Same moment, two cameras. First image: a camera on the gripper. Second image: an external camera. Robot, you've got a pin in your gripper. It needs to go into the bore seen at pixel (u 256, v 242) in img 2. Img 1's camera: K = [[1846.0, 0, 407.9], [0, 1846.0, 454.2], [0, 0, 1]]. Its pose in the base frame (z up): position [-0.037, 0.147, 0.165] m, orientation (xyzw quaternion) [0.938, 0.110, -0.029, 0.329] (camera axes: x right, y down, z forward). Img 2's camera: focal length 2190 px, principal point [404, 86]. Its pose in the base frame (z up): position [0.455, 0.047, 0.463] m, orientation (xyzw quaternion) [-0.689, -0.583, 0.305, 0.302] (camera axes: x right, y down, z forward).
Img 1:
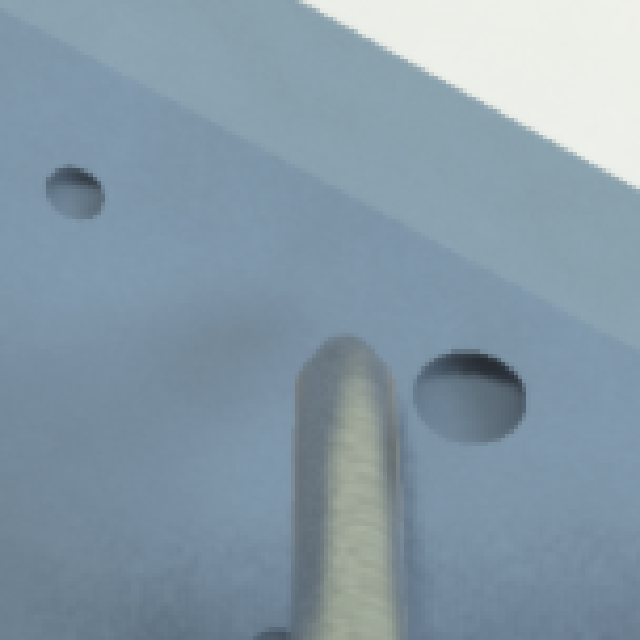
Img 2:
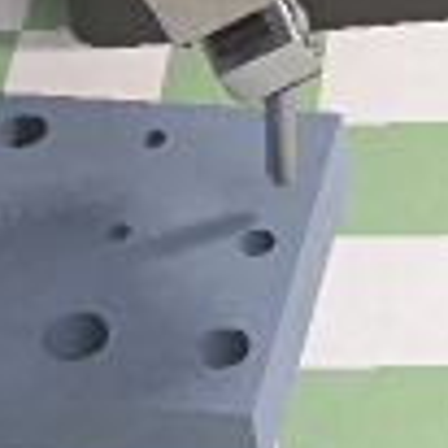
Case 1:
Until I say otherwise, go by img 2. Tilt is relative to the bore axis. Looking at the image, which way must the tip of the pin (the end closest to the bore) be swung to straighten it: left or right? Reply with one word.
right
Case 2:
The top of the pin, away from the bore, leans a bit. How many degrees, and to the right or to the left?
4° to the right
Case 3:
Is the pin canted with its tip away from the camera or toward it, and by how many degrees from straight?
Tip away from the camera, 9°
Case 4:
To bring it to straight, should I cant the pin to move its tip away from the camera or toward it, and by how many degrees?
Tip toward the camera, 9°
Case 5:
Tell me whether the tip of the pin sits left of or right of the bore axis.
Right
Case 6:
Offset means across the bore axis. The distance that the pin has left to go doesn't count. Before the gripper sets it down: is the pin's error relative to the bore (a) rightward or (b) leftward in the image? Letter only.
a
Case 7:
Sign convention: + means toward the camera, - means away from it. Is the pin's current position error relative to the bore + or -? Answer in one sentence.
The error is -.
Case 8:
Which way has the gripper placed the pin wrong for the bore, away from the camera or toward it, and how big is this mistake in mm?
Away from the camera, 12.6 mm.
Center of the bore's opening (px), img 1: [469, 398]
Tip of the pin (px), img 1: [345, 356]
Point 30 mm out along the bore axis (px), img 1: [435, 598]
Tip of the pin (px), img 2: [281, 181]
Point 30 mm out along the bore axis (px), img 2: [244, 167]
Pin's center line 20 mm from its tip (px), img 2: [280, 137]
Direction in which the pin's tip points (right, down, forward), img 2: [-0.02, 0.68, 0.74]
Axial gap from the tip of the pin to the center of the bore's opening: 11.7 mm
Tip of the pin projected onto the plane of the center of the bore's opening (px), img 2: [285, 209]
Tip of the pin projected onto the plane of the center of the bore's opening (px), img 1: [363, 288]
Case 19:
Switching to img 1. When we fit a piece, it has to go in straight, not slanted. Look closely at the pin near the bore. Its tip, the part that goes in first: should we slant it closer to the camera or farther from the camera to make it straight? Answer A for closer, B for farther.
A
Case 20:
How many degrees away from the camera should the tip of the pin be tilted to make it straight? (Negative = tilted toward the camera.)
-4°
